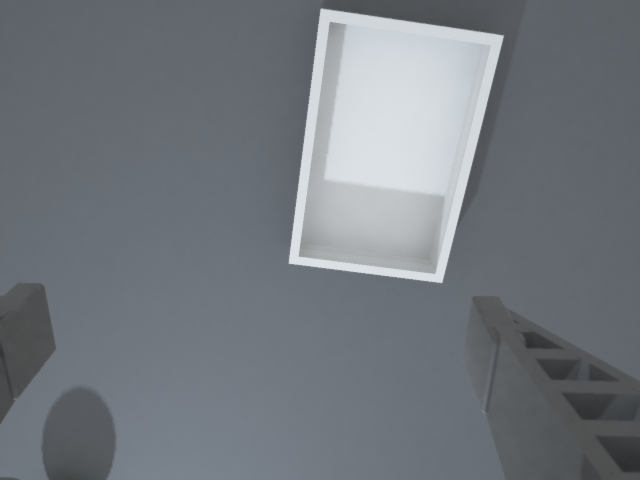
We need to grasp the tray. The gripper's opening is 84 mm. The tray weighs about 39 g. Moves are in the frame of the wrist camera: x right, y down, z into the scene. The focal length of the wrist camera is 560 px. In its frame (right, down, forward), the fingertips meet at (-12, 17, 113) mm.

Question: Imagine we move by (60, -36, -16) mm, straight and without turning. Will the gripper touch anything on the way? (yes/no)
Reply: no
